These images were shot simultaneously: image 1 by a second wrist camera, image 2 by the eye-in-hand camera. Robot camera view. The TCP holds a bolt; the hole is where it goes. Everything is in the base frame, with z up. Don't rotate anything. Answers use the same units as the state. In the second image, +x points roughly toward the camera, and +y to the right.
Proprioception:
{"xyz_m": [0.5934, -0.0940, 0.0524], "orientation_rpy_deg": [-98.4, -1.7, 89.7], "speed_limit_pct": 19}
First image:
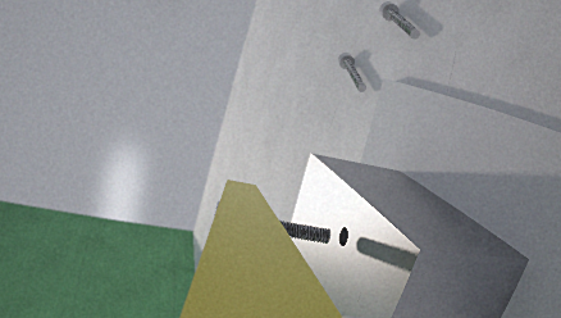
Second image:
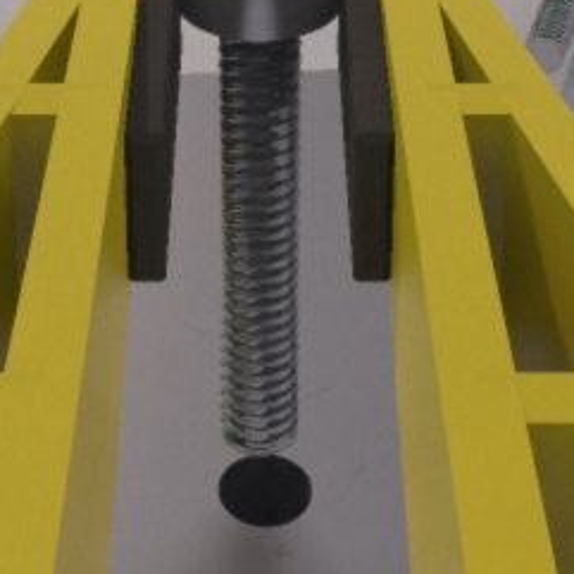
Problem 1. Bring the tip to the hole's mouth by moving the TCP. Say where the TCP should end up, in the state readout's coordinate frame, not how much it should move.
[0.5934, -0.0934, 0.0463]
